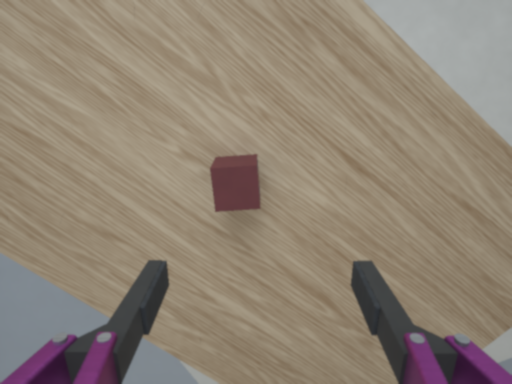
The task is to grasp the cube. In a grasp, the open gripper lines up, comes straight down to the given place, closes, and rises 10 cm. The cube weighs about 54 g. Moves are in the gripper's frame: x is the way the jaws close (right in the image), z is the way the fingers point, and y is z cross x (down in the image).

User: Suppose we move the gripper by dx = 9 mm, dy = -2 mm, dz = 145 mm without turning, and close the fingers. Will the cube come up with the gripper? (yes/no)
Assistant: no

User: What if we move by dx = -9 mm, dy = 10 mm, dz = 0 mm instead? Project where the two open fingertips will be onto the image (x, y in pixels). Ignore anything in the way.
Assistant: (152, 290) and (332, 290)

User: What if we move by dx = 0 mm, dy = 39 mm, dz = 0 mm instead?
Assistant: (175, 335) and (345, 336)
